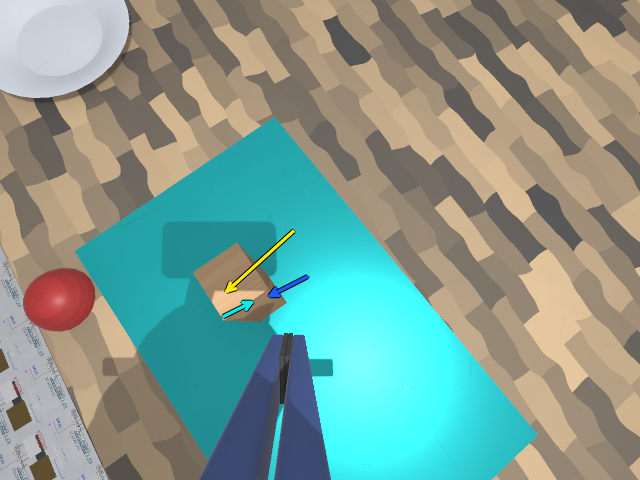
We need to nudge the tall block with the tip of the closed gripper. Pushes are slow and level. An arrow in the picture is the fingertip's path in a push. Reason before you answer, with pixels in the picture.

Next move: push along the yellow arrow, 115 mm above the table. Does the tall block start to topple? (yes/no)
Center of mass: (251, 291)
Path: (293, 231) to (227, 291)
The push is 115 mm up, and the edge of the base is 14 mm past the center of mass.
Tipping takes table friction over about 0.1, and most tables have more.
Answer: yes
